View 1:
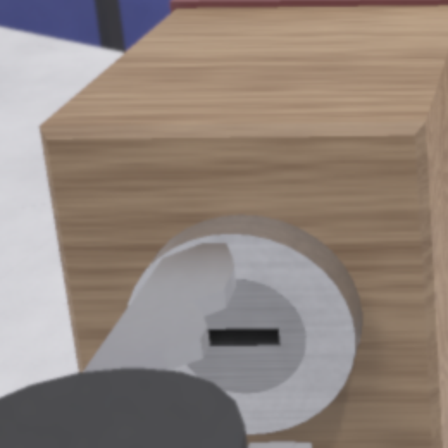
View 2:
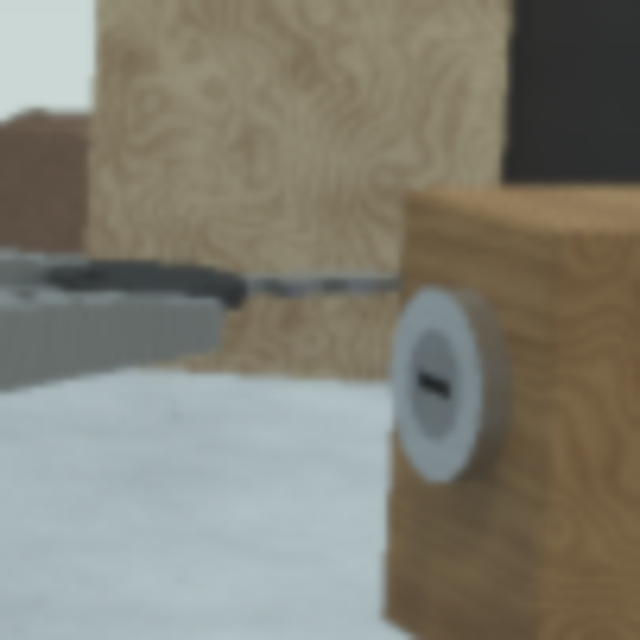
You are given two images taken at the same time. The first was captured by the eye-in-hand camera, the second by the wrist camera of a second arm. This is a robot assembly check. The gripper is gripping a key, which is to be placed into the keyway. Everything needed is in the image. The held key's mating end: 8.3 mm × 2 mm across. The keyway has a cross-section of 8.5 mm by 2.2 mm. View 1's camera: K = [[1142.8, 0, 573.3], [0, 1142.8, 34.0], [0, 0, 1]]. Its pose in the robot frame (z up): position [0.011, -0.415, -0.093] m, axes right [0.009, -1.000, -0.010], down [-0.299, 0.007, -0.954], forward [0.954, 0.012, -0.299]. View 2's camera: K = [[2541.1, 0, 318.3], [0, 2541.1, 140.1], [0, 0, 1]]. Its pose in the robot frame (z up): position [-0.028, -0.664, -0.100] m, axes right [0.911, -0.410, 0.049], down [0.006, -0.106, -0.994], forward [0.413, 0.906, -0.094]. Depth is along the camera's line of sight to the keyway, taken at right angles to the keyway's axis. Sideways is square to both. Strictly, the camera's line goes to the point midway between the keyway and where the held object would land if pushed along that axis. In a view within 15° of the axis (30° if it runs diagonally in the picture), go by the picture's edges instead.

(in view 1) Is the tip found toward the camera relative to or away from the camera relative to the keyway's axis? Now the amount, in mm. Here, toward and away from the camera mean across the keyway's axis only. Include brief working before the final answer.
View 1: tip at (214, 251), keyway at (240, 337)
View 2: tip at (399, 281), keyway at (434, 384)
Let g be the gap along the axis, d the offset away from view 1's camera, and s the offset to the right in view 1
s ≈ -6.6 mm
In view 1 it looks -6.4 mm out along the axis: 0.58 g + 0.81 d + 0.03 s = -6.4
In view 2 it looks 3.8 mm out along the axis: 0.89 g + 0.31 d - 0.34 s = 3.8
Solving: g = 5.9 mm, d = -11.9 mm
=> toward, 11.9 mm
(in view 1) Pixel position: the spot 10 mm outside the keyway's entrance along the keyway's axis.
(213, 391)
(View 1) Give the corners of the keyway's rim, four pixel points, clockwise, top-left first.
(200, 328), (279, 327), (280, 345), (202, 346)
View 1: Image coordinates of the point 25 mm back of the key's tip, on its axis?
(122, 402)
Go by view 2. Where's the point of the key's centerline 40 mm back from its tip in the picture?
(103, 288)
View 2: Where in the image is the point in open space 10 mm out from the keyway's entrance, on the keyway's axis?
(364, 387)
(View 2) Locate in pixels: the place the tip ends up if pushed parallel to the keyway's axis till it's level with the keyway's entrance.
(441, 280)
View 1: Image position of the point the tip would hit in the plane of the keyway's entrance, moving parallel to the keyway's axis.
(231, 224)
